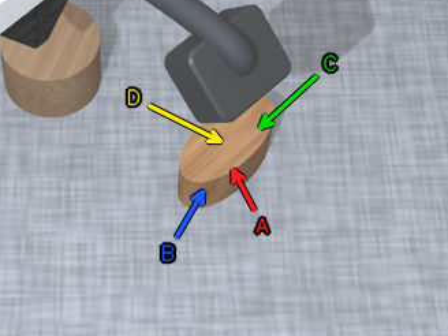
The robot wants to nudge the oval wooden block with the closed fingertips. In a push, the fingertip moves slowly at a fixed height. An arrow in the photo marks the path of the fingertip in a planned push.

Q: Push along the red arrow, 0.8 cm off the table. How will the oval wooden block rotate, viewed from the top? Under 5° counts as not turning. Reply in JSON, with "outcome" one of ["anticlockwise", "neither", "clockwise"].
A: {"outcome": "neither"}
